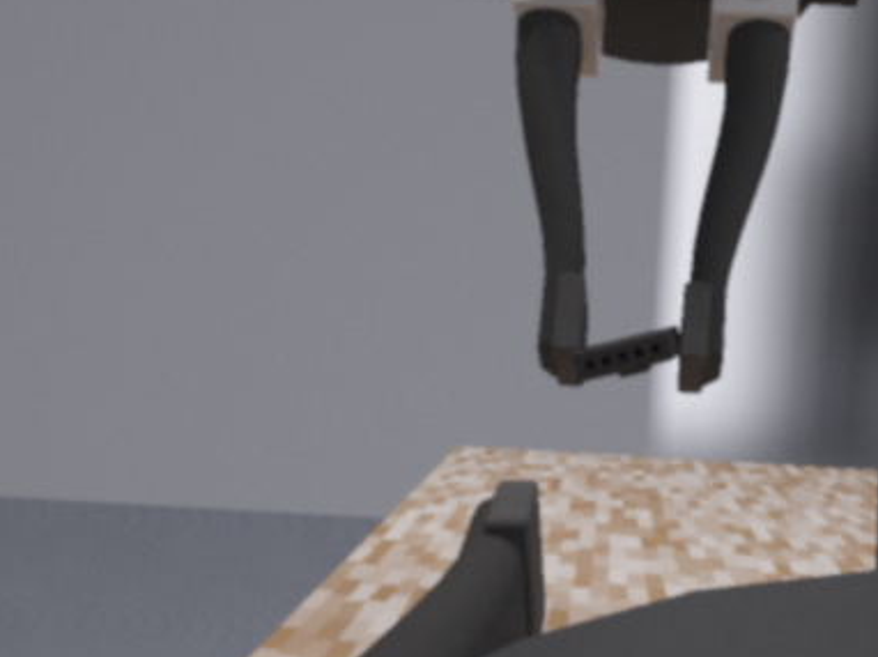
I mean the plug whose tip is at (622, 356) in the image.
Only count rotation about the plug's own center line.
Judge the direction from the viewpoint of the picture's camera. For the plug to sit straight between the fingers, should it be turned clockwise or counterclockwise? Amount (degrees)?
17° clockwise
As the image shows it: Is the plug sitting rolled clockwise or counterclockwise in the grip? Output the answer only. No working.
Counterclockwise
